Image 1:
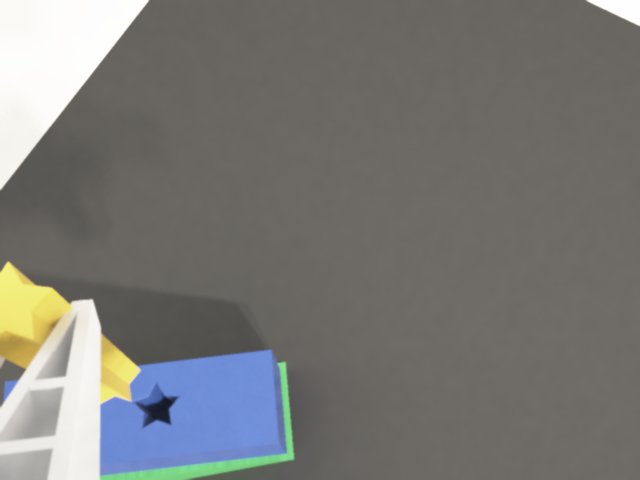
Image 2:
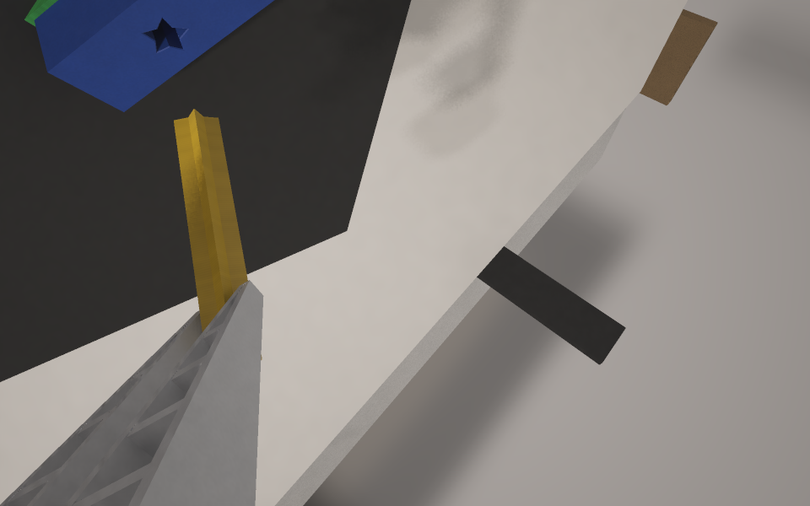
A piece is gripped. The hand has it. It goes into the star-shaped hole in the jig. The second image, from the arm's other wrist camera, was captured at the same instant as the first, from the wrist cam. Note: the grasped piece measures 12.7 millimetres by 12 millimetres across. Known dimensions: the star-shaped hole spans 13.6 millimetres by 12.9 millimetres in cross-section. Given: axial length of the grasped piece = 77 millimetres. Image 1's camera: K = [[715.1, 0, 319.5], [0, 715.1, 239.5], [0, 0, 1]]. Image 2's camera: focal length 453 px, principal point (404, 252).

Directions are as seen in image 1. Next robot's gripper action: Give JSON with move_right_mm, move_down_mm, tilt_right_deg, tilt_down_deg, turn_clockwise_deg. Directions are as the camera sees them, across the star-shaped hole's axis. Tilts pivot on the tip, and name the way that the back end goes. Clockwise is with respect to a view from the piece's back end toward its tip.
{"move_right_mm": -0.2, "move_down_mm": -0.9, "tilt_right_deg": -7, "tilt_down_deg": -5, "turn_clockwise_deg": 0}
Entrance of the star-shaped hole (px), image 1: (156, 406)
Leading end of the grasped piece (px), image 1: (114, 380)
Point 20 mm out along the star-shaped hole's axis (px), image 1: (136, 392)
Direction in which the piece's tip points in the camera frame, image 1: [-0.07, 0.33, 0.94]
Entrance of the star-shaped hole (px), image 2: (167, 37)
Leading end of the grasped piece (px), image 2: (197, 123)
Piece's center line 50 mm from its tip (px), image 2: (220, 268)
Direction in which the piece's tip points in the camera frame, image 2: [-0.29, -0.89, 0.36]
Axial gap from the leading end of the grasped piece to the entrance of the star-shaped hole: 38 mm
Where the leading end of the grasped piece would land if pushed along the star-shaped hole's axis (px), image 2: (164, 35)
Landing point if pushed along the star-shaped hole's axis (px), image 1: (156, 409)
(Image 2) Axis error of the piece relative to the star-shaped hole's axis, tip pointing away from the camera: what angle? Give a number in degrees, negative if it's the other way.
1
